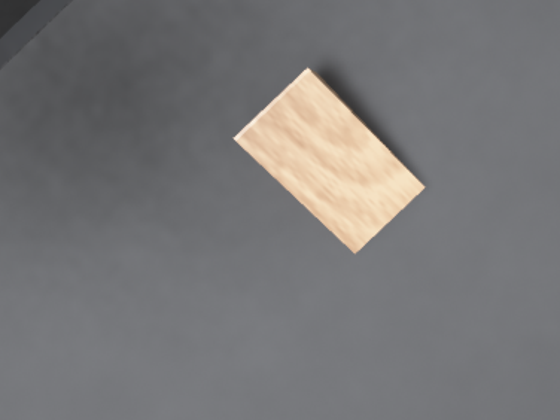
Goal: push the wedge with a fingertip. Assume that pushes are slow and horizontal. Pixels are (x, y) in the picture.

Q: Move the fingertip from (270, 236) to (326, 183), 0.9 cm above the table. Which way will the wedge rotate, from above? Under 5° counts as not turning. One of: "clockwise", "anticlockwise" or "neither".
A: anticlockwise
